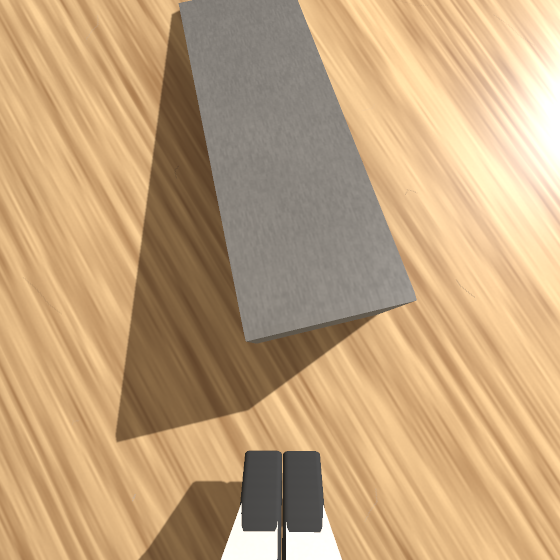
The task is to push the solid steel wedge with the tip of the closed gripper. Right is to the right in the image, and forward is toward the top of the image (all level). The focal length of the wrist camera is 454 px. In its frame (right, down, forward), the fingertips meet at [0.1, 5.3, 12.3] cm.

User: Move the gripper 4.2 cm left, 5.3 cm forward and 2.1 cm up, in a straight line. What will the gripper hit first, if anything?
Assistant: Nothing
